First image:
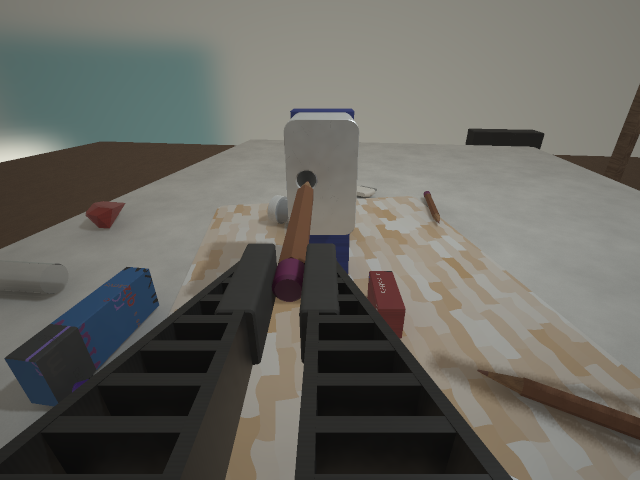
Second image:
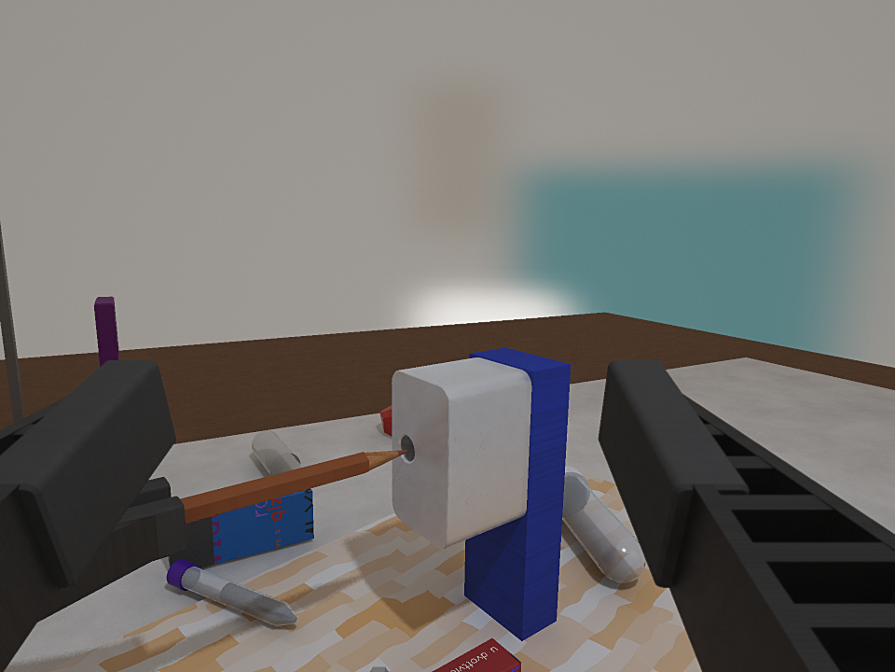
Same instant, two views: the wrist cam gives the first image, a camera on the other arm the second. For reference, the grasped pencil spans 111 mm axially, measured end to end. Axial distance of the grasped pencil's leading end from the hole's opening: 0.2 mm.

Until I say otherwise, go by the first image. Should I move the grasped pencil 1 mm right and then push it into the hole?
Not yet. That move goes the wrong way. Shift the grasped pencil 1 mm left. Then slide it straight in.
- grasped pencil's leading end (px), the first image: (307, 181)
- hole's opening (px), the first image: (306, 180)
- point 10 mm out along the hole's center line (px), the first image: (305, 185)
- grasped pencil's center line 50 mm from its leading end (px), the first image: (302, 212)
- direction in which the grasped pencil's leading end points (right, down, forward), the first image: [0.00, -0.43, 0.90]
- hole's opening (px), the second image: (406, 448)
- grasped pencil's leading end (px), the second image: (406, 451)
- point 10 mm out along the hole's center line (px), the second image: (387, 453)
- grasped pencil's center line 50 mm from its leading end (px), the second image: (303, 478)
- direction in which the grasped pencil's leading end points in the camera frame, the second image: [0.79, -0.10, 0.60]
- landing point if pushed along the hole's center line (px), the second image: (407, 450)
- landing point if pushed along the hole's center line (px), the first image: (307, 181)
